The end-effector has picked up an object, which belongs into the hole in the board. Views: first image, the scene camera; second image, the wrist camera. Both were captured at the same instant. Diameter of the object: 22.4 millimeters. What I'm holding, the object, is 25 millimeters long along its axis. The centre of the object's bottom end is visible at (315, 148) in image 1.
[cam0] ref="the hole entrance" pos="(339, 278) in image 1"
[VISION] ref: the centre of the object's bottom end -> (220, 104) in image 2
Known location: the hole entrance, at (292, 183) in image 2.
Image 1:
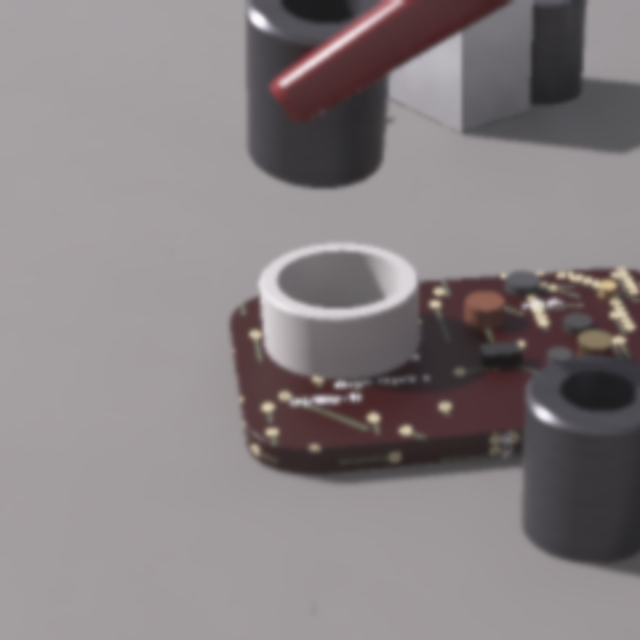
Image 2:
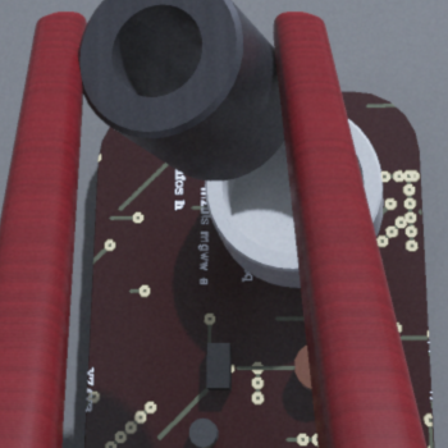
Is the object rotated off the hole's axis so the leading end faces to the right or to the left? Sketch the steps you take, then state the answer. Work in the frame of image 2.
Leading end at (220, 104)
20 mm back along its center line: (170, 62)
If it were straight, that would be at (199, 51)
The difference has a component of 31.1 px to the left
At about 7.76 px/mm, that's 31.1 / 7.76 = 4.0 mm
Its rear end leans asin(4.0 / 20) = 12° that way, so its leading end points to the right
=> right

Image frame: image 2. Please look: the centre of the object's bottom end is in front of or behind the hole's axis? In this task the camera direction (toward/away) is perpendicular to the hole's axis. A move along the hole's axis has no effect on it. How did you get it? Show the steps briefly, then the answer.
Image 2: leading end at (220, 104), hole at (292, 183)
Image 1: leading end at (315, 148), hole at (339, 278)
Let g be the gap along the axis, d the offset away from image 2's camera, and s the offset to the right in image 2
s ≈ -6.7 mm
In image 2 it looks 13.4 mm out along the axis: 0.29 g + 0.95 d + 0.05 s = 13.4
In image 1 it looks 20.8 mm out along the axis: 0.89 g - 0.18 d + 0.42 s = 20.8
Solving: g = 27.7 mm, d = 6.0 mm
=> behind
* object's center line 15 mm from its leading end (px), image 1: (318, 64)
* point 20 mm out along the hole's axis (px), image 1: (334, 172)
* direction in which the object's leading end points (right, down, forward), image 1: [-0.14, 0.63, 0.76]
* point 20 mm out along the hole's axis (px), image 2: (281, 144)
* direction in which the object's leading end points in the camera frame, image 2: [0.36, 0.30, 0.88]
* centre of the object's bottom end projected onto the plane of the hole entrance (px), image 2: (242, 163)
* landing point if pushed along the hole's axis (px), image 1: (324, 301)

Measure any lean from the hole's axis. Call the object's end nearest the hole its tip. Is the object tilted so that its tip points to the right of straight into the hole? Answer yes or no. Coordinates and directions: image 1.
no
